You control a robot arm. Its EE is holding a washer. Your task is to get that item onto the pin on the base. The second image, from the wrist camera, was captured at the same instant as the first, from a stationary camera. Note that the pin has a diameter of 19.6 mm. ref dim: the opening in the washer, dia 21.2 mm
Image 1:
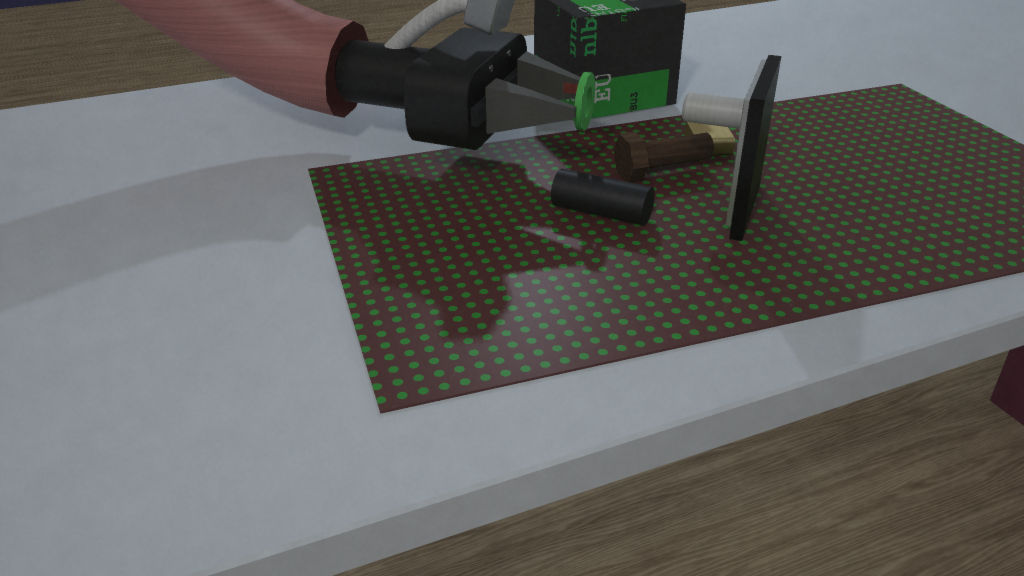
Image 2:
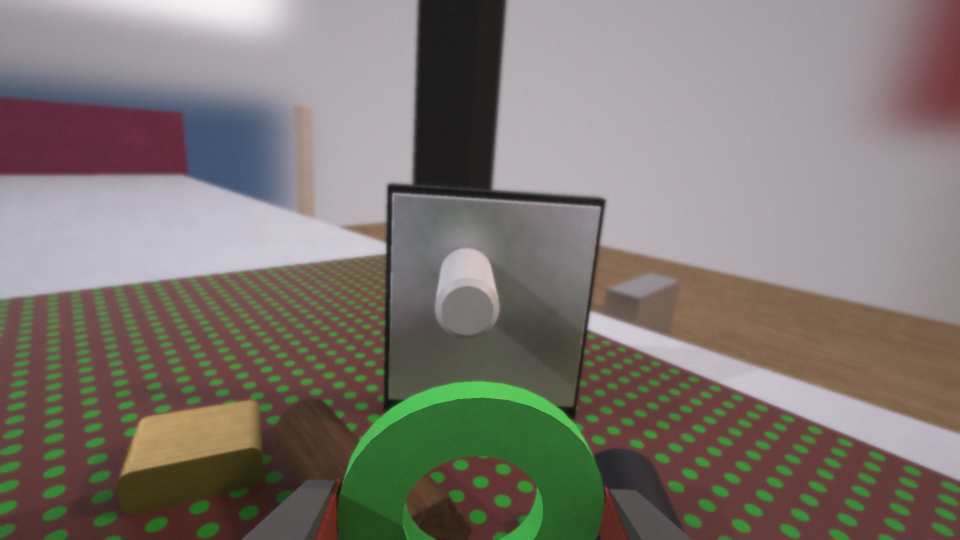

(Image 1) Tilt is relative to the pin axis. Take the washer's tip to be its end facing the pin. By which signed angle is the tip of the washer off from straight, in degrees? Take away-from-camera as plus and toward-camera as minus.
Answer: +2°

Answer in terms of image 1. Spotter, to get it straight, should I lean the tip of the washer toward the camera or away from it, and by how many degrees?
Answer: Toward the camera, 2°

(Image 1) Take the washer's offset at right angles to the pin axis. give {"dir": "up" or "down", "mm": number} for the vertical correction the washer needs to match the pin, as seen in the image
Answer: {"dir": "up", "mm": 5.4}

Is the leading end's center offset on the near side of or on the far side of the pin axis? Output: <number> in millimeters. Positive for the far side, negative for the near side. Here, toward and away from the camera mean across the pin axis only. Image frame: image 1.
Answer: 1.8

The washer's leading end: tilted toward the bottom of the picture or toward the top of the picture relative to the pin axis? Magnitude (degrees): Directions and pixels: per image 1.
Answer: 1° up
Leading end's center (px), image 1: (588, 102)
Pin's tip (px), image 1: (684, 106)
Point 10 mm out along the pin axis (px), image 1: (669, 104)
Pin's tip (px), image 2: (467, 310)
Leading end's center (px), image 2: (471, 493)
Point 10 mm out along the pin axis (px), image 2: (467, 323)
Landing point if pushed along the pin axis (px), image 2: (467, 328)
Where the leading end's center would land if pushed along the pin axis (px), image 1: (683, 114)
